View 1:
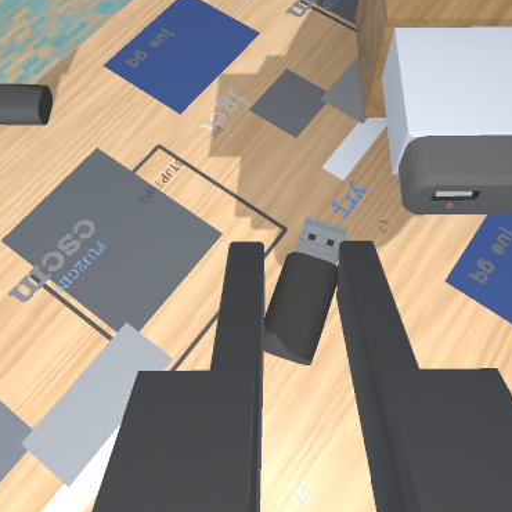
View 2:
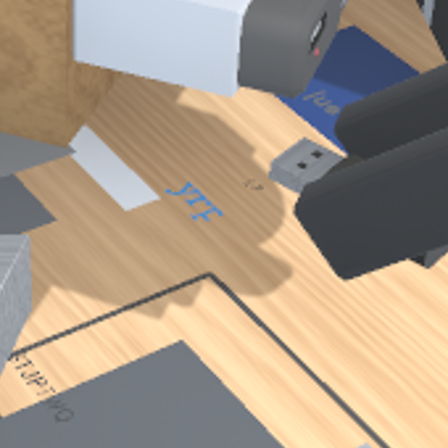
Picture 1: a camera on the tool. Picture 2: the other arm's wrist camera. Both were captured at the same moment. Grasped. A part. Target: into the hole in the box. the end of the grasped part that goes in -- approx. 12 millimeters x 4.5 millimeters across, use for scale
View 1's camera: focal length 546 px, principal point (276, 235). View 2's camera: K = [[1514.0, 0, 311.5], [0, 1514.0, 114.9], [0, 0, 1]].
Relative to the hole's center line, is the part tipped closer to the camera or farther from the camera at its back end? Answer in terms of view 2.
Closer

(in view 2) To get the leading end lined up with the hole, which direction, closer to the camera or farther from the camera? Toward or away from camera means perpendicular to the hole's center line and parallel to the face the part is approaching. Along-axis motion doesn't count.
Farther

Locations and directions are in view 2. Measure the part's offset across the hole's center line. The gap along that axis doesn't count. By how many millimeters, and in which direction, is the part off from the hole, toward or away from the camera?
22.5 mm toward the camera

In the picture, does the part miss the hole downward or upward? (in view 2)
It misses downward in the picture.

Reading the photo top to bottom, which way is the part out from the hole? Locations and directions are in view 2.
Toward the bottom

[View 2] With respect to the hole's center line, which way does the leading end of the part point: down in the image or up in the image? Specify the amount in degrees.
Up, 12°

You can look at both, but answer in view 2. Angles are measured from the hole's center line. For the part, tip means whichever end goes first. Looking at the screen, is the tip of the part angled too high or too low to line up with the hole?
Too high
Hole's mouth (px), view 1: (455, 195)
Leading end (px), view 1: (326, 225)
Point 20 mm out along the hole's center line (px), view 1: (466, 265)
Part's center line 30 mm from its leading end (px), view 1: (293, 323)
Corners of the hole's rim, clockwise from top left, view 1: (434, 191), (481, 191), (475, 200), (429, 200)
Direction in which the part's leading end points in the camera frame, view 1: [0.32, -0.87, 0.38]
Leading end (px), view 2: (286, 157)
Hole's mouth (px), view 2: (318, 31)
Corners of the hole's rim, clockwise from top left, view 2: (327, 8), (325, 27), (309, 55), (311, 35)
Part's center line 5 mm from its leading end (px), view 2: (305, 167)
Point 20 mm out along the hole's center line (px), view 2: (406, 51)
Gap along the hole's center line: 3.6 mm
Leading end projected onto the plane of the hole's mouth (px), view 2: (269, 153)
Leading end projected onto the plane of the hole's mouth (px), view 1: (325, 214)
